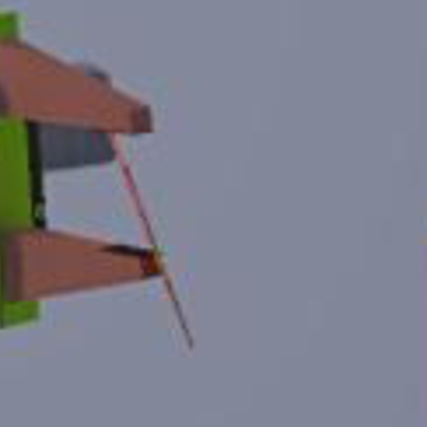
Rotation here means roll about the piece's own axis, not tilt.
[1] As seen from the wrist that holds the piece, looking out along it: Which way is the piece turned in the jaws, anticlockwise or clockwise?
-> clockwise
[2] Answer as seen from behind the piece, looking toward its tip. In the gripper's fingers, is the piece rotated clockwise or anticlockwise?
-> clockwise
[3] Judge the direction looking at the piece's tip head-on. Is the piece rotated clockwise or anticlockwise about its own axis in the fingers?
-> anticlockwise
